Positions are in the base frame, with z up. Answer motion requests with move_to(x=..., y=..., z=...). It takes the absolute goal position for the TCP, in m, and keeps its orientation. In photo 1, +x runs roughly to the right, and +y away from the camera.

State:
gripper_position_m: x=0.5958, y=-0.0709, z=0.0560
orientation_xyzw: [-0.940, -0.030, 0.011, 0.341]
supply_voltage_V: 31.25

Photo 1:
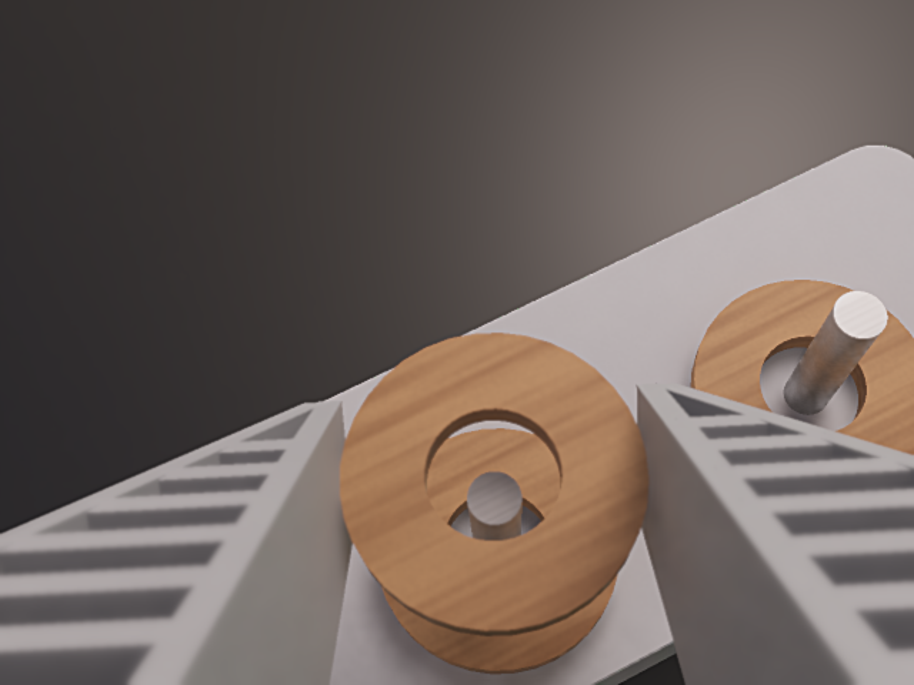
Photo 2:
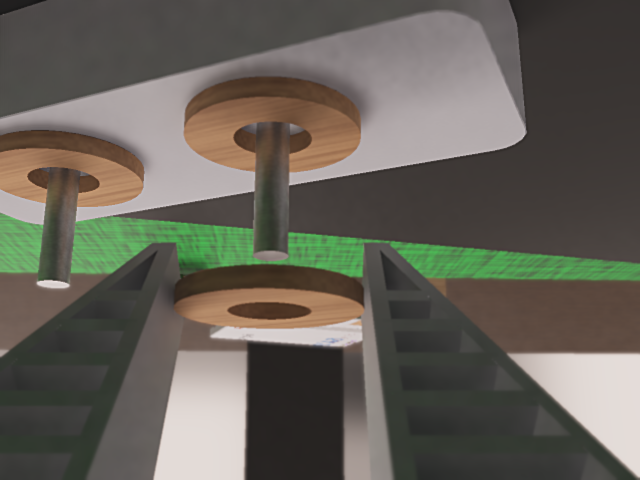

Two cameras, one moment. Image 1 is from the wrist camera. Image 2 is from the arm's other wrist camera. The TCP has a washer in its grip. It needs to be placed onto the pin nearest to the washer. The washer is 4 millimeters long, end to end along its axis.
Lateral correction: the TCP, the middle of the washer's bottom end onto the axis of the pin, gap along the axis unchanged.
move_to(x=0.5958, y=-0.0708, z=0.0560)
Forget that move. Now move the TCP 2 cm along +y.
move_to(x=0.5958, y=-0.0509, z=0.0560)
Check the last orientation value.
[-0.940, -0.030, 0.011, 0.341]
